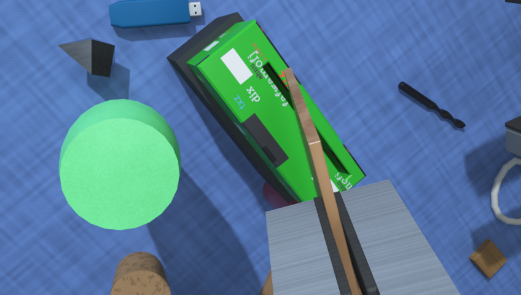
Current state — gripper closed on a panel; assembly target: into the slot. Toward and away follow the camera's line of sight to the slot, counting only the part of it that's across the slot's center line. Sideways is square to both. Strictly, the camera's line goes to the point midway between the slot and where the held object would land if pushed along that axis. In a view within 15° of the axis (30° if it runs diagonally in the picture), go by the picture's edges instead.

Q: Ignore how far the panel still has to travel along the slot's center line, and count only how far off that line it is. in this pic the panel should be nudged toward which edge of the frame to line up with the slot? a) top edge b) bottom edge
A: a
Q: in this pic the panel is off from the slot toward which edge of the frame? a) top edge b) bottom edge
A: b
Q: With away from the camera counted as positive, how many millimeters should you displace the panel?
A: 3 mm
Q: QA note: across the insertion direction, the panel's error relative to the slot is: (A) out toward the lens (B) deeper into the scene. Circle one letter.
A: A
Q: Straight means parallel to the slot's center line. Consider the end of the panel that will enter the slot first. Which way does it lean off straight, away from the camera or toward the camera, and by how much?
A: Away from the camera, 6°
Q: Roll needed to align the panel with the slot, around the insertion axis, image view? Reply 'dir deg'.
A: ccw 20
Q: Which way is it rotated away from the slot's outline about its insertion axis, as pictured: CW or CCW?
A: CW
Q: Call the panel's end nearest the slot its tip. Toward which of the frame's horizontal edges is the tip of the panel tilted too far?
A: Toward the top edge
